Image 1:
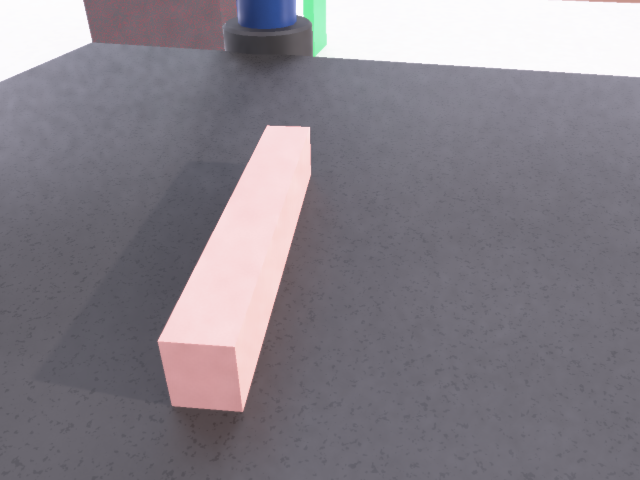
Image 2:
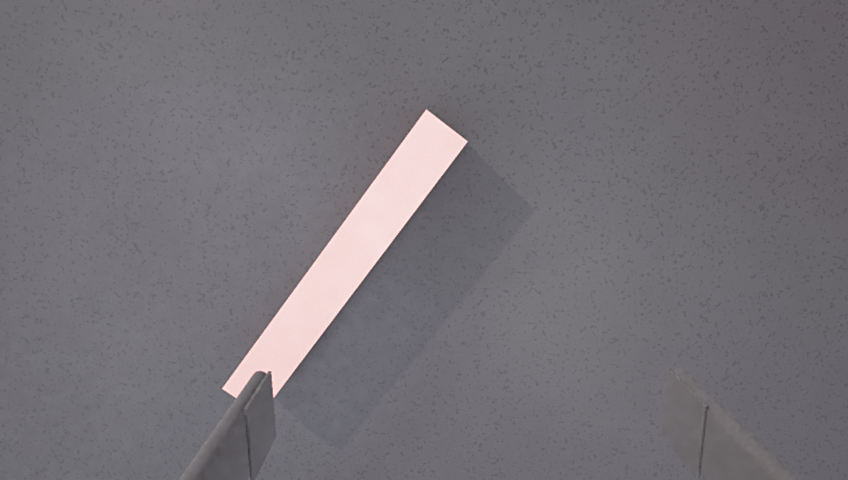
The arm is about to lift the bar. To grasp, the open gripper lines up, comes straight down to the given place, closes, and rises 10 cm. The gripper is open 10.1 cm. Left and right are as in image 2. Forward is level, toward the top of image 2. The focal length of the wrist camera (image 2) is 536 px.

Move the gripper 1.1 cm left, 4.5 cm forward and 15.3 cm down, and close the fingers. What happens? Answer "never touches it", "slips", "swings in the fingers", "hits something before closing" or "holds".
holds

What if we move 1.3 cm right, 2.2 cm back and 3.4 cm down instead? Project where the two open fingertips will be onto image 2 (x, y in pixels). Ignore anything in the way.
(345, 413) and (652, 411)

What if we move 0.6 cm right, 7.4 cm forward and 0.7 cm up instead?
(273, 111) and (739, 106)

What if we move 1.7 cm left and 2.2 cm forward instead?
(199, 325) and (602, 322)

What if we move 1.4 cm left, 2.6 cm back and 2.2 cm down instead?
(252, 442) and (578, 440)

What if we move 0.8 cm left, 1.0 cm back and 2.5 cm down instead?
(273, 392) and (601, 390)

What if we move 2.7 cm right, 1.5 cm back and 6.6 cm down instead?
(393, 353) and (655, 351)

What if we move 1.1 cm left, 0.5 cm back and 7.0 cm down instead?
(296, 323) and (555, 321)
